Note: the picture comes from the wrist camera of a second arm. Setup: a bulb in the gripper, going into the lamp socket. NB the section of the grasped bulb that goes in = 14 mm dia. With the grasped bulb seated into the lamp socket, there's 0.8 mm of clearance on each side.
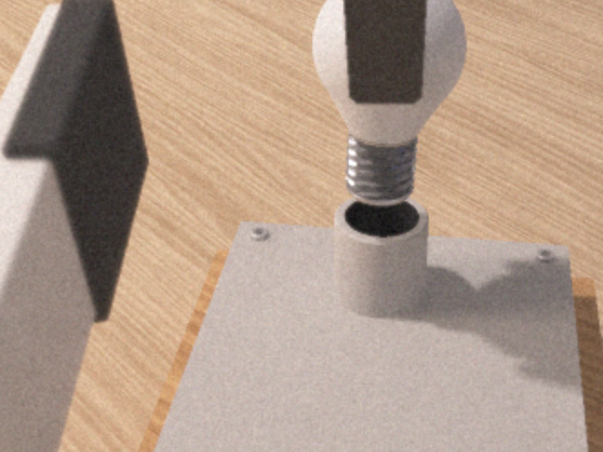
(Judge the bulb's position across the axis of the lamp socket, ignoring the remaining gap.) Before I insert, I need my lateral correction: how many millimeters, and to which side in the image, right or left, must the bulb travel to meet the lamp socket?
0.7 mm, right
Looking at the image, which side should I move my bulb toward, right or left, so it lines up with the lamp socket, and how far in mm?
Right, 0.7 mm
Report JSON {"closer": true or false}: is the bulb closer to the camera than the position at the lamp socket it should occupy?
{"closer": true}
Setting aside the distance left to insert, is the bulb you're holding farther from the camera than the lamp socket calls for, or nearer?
Nearer
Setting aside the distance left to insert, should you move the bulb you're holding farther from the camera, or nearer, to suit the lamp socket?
Farther
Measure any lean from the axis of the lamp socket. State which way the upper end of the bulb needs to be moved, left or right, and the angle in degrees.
Left, 2 degrees
